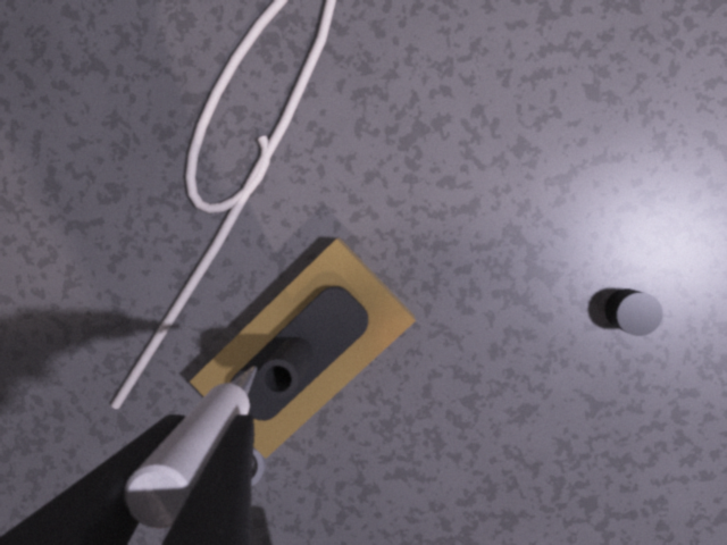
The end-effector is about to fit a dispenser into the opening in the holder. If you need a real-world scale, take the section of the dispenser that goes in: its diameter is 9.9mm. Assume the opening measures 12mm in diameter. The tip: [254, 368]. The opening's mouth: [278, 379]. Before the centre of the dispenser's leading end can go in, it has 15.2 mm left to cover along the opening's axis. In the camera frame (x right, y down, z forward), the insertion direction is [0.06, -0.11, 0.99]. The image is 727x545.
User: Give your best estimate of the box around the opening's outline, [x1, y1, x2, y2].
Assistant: [264, 365, 291, 392]

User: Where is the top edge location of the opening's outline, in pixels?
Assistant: [277, 365]

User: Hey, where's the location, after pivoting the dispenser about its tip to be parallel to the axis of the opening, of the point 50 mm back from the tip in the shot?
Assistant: [207, 418]

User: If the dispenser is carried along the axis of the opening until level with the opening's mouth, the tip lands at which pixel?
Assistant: [264, 357]

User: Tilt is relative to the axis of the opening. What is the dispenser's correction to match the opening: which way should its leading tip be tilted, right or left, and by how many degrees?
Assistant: Right, 3.7 degrees

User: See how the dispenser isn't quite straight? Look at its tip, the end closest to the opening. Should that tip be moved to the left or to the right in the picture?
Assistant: Right

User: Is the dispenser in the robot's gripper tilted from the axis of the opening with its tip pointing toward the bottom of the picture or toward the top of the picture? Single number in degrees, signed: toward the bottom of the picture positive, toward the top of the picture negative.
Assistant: 0.5

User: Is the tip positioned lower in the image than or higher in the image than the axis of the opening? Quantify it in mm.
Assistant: higher, 9.2 mm

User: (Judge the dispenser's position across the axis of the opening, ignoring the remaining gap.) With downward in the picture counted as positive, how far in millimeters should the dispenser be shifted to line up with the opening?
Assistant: +9.2 mm

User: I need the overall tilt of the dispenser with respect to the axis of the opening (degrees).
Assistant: 3.7°
